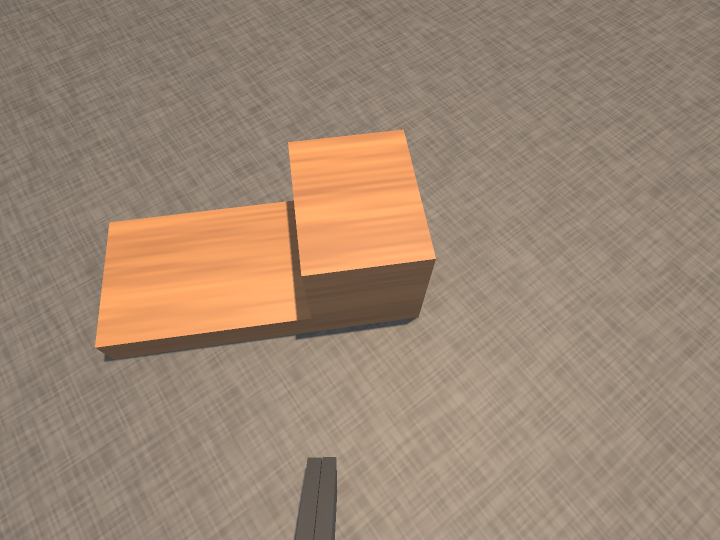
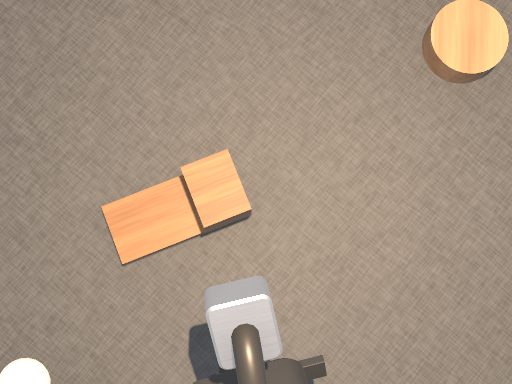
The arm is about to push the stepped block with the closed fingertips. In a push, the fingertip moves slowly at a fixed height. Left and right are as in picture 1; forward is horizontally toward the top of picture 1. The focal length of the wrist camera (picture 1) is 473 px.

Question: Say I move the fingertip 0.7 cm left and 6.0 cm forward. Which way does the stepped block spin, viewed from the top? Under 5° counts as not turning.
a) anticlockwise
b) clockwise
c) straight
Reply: c
